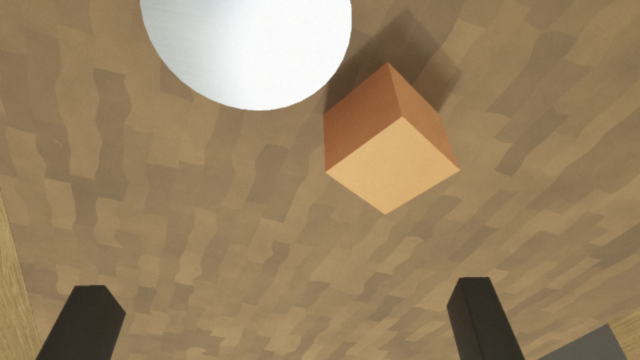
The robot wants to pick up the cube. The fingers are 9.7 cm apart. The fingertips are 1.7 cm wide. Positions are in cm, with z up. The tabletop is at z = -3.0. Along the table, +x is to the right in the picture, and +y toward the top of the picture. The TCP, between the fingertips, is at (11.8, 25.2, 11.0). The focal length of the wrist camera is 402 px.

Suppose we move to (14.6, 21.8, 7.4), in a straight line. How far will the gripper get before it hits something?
All the way

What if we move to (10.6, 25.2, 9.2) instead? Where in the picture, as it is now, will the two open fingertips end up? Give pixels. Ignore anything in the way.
(97, 249) and (401, 243)

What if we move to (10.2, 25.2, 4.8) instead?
(128, 157) and (373, 152)

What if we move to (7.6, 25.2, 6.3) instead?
(45, 186) and (309, 181)

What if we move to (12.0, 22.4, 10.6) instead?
(154, 329) and (437, 322)

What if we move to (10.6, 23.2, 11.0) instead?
(102, 331) and (401, 324)

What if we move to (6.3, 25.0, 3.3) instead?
(48, 137) and (277, 132)

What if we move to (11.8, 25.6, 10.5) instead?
(116, 277) and (451, 270)
